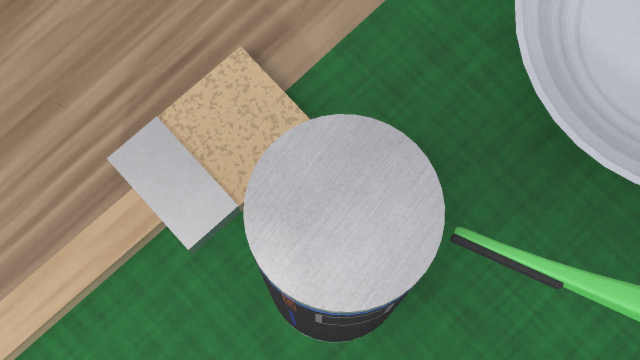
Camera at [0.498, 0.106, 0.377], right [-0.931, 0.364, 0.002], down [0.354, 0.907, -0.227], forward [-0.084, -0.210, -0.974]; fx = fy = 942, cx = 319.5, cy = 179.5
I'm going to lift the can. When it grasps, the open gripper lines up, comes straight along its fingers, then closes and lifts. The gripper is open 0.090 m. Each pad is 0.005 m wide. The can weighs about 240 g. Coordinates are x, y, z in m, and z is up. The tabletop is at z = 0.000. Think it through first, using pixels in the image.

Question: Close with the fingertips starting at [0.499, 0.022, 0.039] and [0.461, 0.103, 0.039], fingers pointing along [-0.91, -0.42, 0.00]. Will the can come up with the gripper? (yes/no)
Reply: Open fingertips: [232, 181] and [412, 352]
Their height above the table: 0.039 m
Way in: clear.
The fingers overlap it by 0.022 m from their tips.
Width at the pads: 0.051 m
Once gripped, the pads press on it about 10° from head-on.
Weight: about 240 g
Center of mass: [338, 249]
The pads can hold that.
Answer: yes
